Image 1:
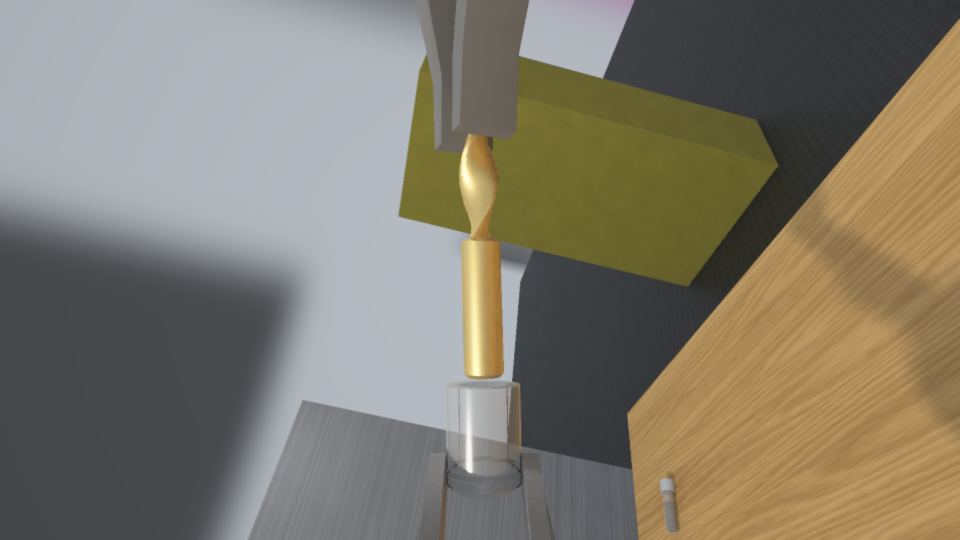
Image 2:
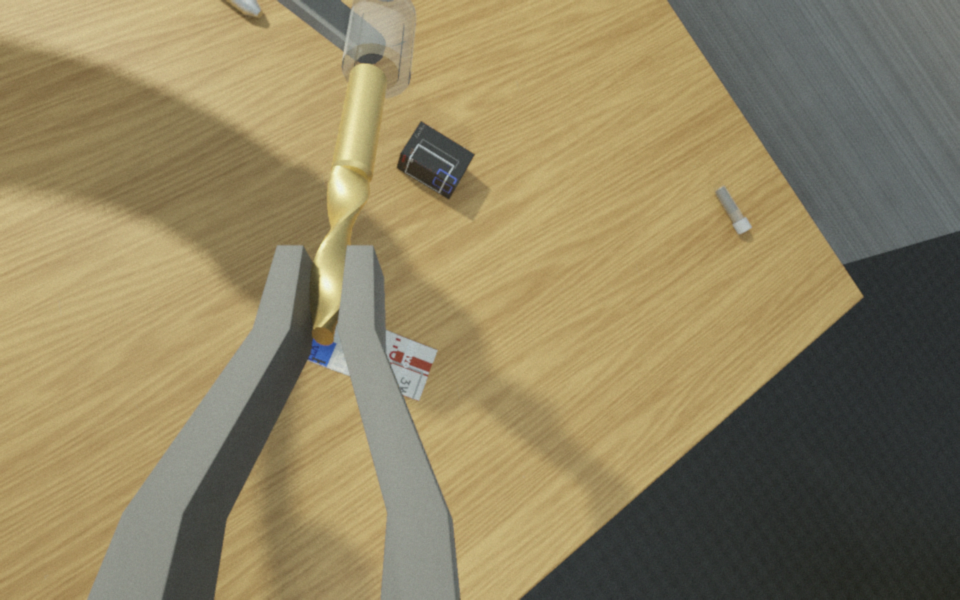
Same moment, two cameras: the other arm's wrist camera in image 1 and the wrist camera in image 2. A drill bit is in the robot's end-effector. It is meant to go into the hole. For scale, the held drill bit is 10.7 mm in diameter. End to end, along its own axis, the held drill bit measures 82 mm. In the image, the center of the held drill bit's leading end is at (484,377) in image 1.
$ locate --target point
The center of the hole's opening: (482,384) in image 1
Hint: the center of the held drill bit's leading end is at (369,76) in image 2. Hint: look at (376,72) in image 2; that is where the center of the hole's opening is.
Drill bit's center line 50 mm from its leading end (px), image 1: (479,192)
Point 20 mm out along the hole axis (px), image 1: (482,310)
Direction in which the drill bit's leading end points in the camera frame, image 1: [0.03, 1.00, -0.06]
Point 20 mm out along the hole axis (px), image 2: (369,124)
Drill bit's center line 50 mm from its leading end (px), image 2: (344,217)
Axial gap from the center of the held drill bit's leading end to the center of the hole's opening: 2.2 mm
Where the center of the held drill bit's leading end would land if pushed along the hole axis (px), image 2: (369,71)
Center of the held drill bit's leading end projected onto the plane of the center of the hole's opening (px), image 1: (484,385)

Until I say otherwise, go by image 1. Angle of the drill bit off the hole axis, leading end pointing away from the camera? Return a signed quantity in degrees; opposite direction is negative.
1

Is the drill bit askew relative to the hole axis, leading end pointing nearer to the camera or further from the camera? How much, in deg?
Further, 1°

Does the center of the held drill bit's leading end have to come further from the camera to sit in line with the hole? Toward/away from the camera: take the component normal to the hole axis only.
Yes

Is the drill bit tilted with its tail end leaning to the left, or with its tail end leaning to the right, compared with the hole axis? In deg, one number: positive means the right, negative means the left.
-1

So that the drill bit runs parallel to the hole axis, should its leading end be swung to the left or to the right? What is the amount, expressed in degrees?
Left, 1°
